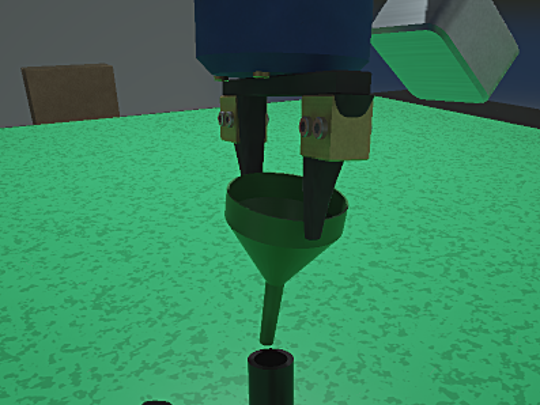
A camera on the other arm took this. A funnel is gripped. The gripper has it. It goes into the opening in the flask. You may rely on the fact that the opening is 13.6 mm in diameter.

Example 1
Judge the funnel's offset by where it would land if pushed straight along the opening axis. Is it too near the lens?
No

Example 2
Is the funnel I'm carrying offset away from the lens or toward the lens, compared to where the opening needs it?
It's offset away from the lens.

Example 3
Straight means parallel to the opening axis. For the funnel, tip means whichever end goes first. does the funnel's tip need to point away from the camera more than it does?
no

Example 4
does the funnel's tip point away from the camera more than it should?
yes

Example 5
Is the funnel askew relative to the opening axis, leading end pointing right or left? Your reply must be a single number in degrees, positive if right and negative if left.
-8
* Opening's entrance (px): [270, 358]
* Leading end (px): [266, 341]
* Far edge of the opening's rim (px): [270, 350]
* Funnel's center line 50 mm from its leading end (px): [282, 235]
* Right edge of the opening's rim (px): [287, 358]
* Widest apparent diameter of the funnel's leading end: 14 px
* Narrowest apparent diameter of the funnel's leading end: 9 px
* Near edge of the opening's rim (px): [270, 366]
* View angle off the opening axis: 62 degrees
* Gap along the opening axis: 1.5 mm
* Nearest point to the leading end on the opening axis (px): [270, 355]
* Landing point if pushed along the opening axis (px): [266, 344]
